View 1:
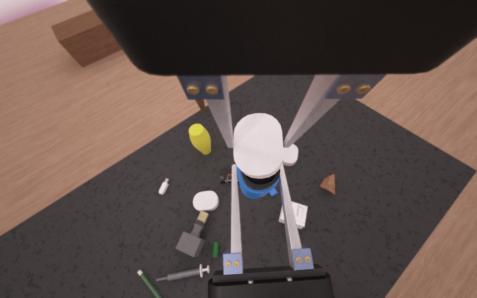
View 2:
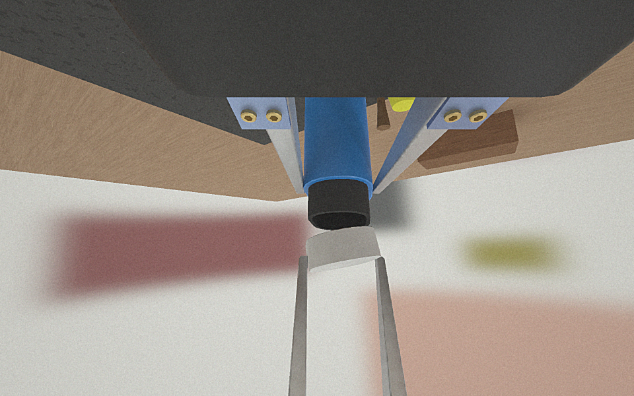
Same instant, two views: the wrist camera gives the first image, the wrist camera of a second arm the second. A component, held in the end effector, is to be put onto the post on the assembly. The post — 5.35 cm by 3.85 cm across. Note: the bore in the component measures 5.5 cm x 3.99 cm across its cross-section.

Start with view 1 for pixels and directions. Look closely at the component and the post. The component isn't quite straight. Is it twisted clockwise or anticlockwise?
clockwise
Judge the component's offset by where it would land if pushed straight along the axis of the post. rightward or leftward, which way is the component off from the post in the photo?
leftward
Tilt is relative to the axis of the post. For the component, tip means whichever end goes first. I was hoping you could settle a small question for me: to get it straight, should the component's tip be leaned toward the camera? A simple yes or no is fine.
Yes
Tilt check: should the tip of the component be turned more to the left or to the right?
left
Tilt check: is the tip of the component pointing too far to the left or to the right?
right
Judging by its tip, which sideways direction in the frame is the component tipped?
Right
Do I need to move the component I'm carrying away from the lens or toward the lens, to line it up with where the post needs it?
I need to move it toward the lens.
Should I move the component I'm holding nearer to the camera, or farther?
I should move it nearer.
